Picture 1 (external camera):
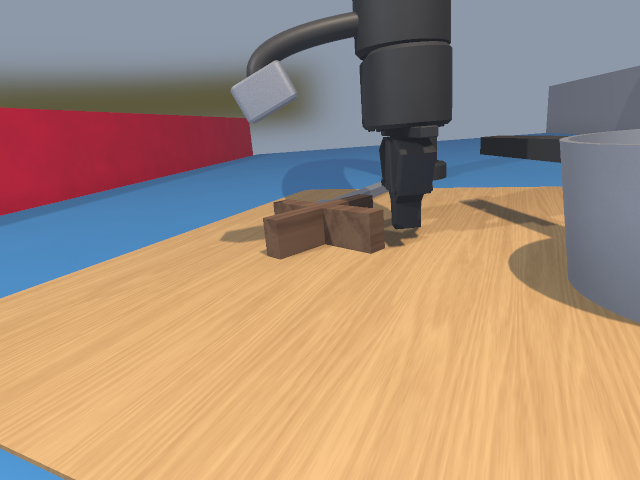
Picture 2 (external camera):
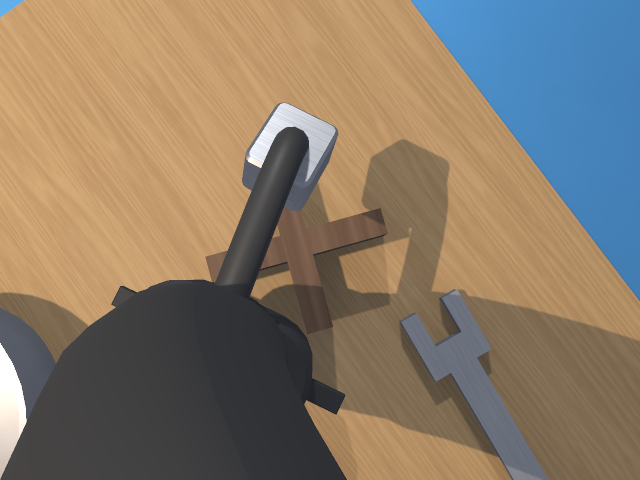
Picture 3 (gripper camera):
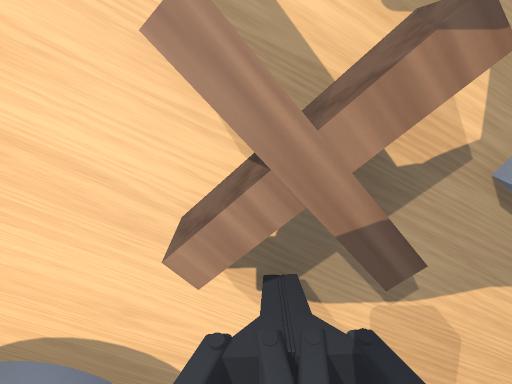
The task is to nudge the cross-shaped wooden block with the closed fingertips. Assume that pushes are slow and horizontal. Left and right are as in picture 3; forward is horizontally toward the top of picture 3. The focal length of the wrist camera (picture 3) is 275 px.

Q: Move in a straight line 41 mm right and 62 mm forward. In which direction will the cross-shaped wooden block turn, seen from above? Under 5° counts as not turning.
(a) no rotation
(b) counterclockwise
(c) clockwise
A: b
